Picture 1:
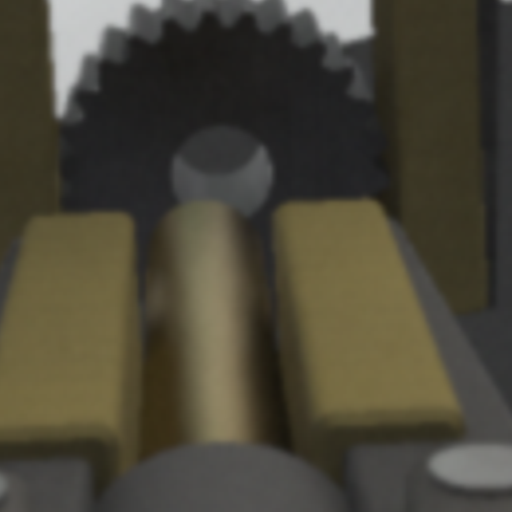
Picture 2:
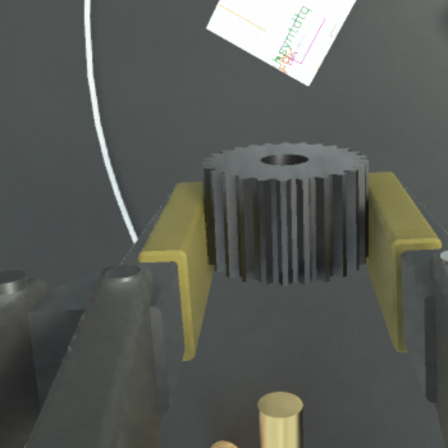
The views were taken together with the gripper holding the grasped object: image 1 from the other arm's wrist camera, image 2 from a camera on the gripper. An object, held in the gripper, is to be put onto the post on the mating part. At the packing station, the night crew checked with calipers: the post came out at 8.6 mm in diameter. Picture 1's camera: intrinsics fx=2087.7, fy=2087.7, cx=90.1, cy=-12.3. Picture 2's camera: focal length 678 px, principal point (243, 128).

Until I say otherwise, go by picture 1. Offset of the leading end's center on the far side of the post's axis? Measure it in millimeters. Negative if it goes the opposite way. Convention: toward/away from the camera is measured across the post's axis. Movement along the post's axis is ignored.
1

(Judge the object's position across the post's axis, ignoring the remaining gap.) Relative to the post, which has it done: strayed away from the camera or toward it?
away

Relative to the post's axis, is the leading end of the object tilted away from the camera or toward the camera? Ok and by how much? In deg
0 degrees

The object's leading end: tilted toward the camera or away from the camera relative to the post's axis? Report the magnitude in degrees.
0 degrees

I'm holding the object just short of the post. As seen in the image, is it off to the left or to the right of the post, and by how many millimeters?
To the right, 2 mm
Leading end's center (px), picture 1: (221, 175)
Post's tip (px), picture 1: (205, 256)
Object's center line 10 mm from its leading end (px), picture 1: (218, 149)
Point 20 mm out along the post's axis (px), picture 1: (201, 189)
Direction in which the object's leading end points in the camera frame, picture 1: [-0.04, 0.15, -0.99]
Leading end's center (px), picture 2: (286, 253)
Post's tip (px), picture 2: (280, 404)
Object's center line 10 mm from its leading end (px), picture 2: (285, 200)
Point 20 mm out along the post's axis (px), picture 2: (277, 306)
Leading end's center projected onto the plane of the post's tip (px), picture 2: (289, 400)
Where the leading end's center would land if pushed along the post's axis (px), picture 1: (231, 272)
